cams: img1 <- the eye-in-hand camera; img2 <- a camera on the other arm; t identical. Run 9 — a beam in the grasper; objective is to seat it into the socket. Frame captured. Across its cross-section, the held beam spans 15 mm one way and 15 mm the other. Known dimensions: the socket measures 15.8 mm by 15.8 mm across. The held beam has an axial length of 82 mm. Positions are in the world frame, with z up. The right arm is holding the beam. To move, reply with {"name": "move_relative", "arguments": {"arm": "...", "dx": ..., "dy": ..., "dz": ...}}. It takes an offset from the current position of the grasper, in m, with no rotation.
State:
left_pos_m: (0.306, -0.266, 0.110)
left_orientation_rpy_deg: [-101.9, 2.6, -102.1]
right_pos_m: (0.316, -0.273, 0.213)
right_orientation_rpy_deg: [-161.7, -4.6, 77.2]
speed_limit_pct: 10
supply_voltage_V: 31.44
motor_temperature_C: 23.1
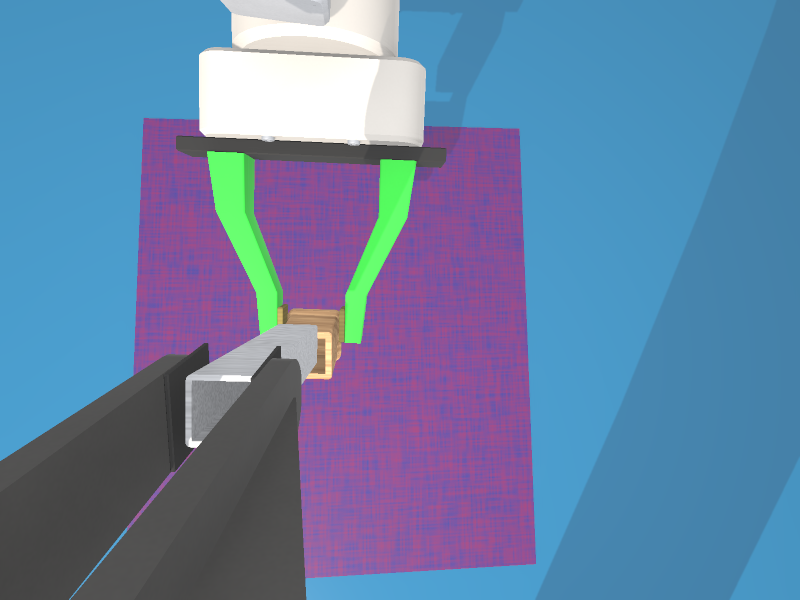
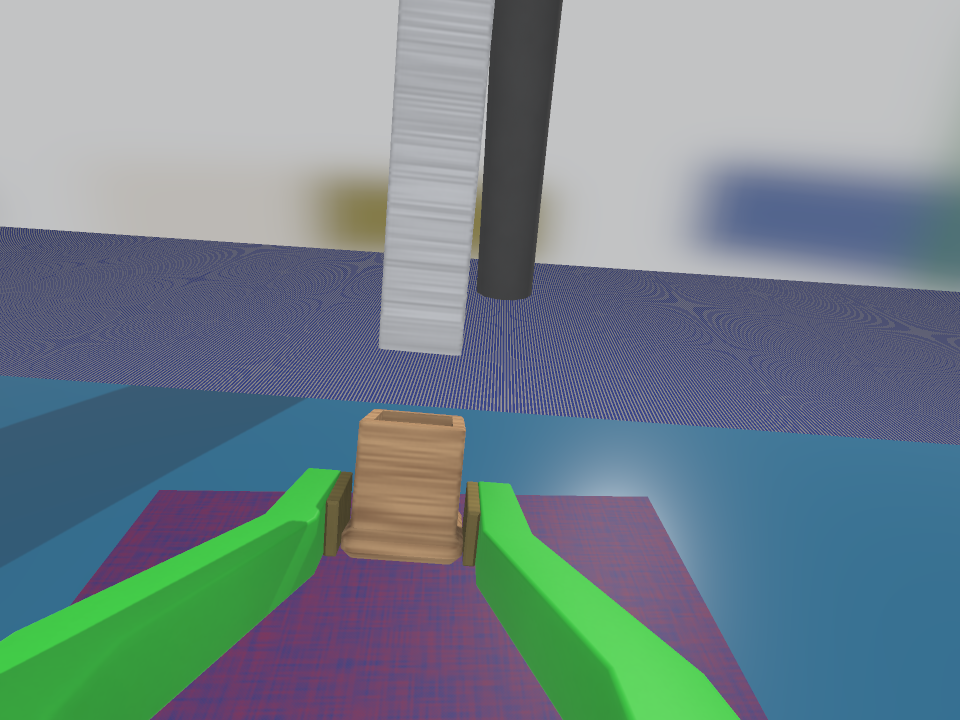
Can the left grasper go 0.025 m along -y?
{"name": "move_relative", "arguments": {"arm": "left", "dx": 0.000, "dy": -0.025, "dz": 0.000}}
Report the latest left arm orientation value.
[-101.9, 2.6, -102.1]
